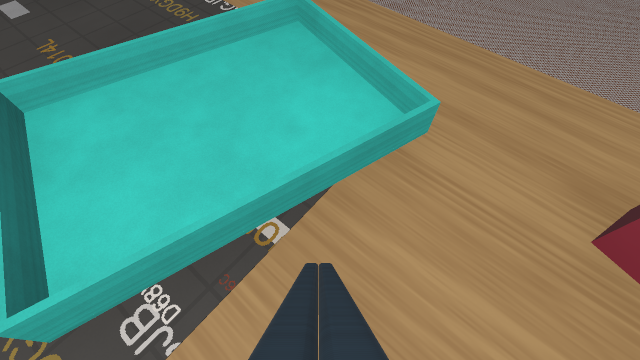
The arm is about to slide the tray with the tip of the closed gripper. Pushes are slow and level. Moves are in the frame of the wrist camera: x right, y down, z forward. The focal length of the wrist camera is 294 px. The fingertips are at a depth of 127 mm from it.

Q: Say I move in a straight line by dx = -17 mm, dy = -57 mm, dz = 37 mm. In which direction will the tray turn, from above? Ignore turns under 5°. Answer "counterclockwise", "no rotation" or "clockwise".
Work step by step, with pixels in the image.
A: The push goes from (318, 273) to (287, 150).
In the image, it goes mostly up.
The center of mass is at (217, 116). Projected to the push's height, it's at (214, 109).
The push's line passes right of the center of mass.
Pushing up, right of the center of mass, turns it counterclockwise.
Answer: counterclockwise
